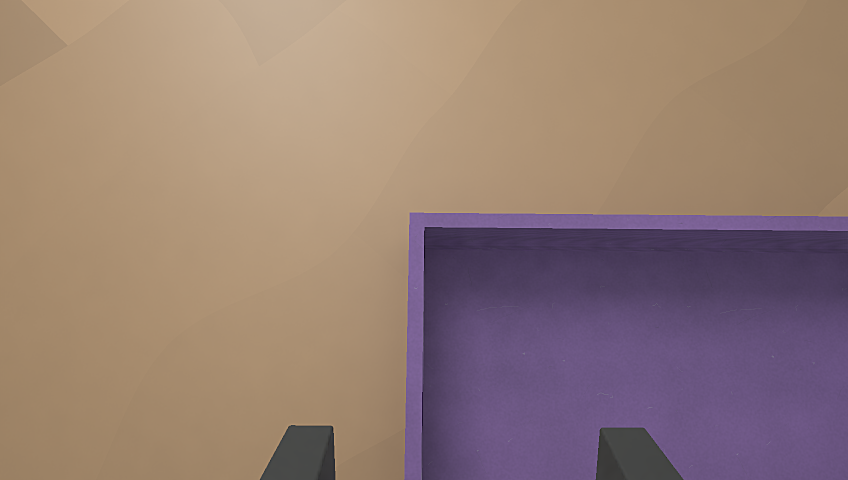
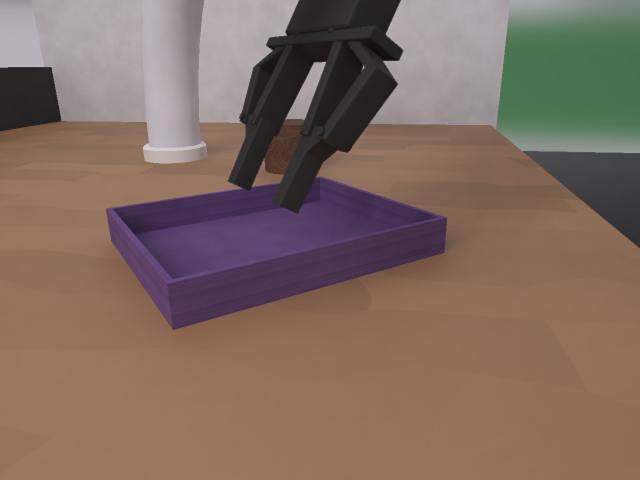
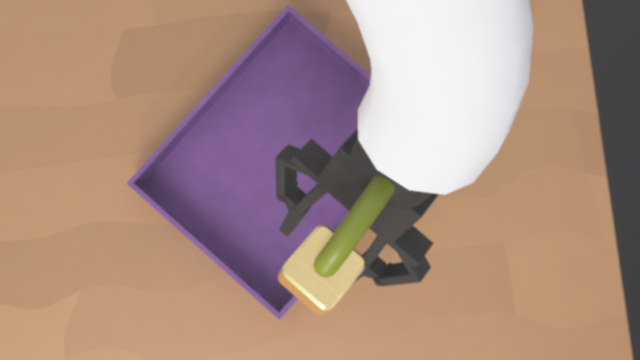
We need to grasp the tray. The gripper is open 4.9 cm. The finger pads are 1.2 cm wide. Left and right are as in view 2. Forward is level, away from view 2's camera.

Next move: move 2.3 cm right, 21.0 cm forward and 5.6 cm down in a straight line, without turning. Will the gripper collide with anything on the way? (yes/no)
yes
